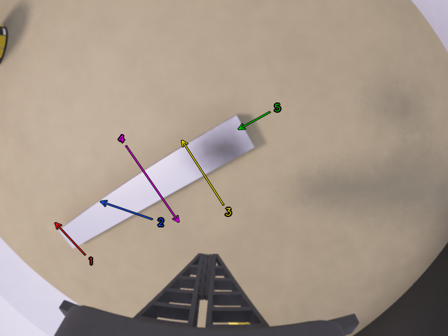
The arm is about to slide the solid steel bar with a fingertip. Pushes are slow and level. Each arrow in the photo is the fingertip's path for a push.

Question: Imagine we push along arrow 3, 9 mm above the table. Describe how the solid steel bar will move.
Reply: It slides, and turns counterclockwise by about 15° (seen from above).

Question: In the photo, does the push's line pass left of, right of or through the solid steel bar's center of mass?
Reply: Right of it

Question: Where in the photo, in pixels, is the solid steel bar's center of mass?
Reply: (129, 197)

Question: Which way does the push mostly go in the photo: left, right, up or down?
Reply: up

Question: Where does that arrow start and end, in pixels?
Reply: From (223, 204) to (182, 140)
